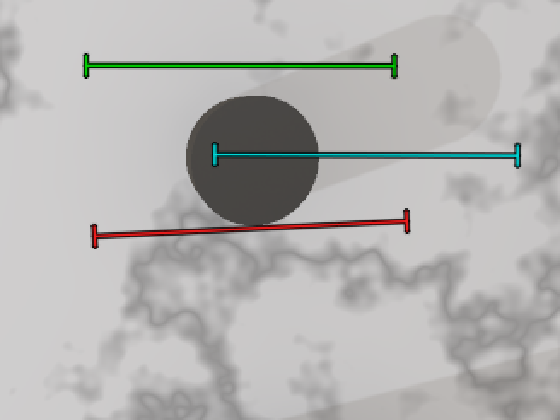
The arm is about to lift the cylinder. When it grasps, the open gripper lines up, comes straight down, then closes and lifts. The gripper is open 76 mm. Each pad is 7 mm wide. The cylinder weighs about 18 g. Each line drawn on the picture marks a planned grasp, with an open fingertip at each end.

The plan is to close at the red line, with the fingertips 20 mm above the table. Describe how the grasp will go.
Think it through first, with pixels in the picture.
Open fingertips: (94, 236) and (406, 221)
Way in: clear.
The fingers overlap it by 10 mm from their tips.
They meet a corner or a slope.
That's too steep for friction to hold.
Answer: It slips out as the fingers close.
